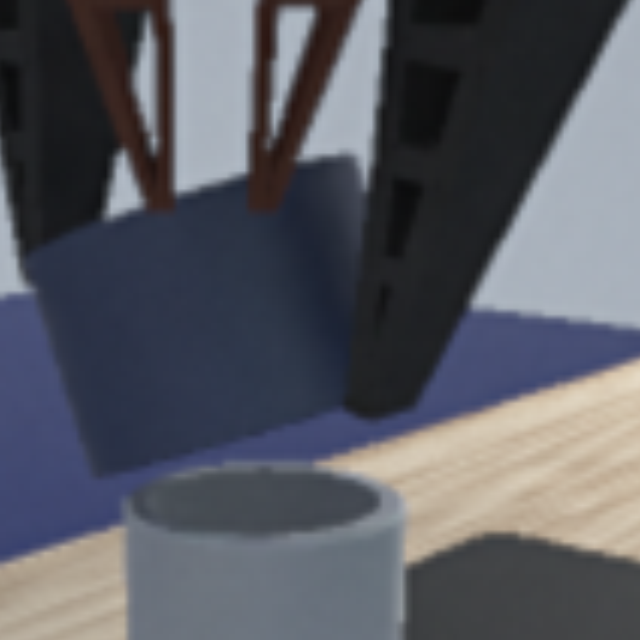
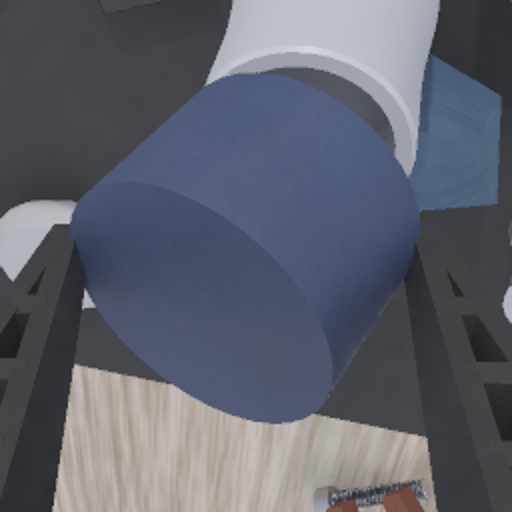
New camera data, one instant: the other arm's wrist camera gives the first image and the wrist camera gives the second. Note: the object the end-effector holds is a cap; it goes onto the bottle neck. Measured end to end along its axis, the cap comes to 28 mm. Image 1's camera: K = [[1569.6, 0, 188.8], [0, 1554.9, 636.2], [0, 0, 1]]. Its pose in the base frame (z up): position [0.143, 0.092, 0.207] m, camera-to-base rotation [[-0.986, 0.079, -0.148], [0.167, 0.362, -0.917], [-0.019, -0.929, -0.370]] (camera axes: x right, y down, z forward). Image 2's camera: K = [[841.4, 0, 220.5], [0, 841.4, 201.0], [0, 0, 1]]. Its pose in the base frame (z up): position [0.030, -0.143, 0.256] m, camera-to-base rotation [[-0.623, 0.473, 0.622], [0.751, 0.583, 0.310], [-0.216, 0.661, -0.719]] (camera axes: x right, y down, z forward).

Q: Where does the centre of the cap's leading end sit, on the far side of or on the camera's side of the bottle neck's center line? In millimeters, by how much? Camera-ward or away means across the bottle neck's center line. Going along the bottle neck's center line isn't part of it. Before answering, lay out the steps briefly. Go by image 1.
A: Image 1: leading end at (254, 428), bottle neck at (264, 499)
Image 2: leading end at (292, 192), bottle neck at (301, 145)
Let g be the gap along the axis, d the offset away from image 1's camera, and s the offset to the right in image 1
s ≈ -1.2 mm
In image 1 it looks 8.8 mm out along the axis: 0.96 g + 0.29 d = 8.8
In image 2 it looks 7.5 mm out along the axis: 0.63 g - 0.55 d - 0.55 s = 7.5
Solving: g = 9.6 mm, d = -1.4 mm
Answer: 1.4 mm to the camera's side
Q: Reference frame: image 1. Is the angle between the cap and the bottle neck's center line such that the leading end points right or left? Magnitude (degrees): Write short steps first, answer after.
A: Leading end at (254, 428)
20 mm back along its center line: (208, 272)
If it were straight, that would be at (254, 267)
The difference has a component of 46.6 px left
At about 8.25 px/mm, that's 46.6 / 8.25 = 5.6 mm
Its tail end leans asin(5.6 / 20) = 16° that way, so its leading end points right
Answer: 16 deg right
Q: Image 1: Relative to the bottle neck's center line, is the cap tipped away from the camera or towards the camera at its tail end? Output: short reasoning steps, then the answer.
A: If it were straight, the cap would be seen about 76° from end-on
It's seen about 88° from end-on
Its tail end leans 88 - 76 = 12° away from the camera, so its leading end points towards the camera
Answer: away
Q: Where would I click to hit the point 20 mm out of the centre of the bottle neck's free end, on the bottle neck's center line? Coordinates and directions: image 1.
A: (263, 344)
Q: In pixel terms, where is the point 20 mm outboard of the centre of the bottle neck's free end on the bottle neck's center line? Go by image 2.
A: (281, 229)
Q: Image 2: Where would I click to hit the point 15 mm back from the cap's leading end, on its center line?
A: (241, 252)
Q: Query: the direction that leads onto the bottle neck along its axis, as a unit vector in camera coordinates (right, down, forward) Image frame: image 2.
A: [0.22, -0.66, 0.72]
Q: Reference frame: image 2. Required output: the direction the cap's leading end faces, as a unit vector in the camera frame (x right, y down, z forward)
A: [0.54, -0.58, 0.61]
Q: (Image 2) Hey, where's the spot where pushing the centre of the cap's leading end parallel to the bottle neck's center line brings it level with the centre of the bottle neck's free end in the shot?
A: (301, 154)
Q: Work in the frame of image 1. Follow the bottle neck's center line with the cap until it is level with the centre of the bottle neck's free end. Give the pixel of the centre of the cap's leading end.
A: (254, 502)
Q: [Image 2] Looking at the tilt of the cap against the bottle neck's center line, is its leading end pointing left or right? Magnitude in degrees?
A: 20 deg right
